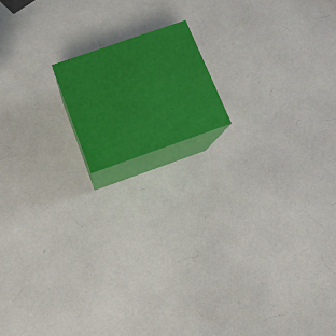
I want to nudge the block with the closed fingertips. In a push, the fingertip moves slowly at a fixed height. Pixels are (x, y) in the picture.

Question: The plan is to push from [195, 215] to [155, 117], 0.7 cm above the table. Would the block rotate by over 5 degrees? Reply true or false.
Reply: true
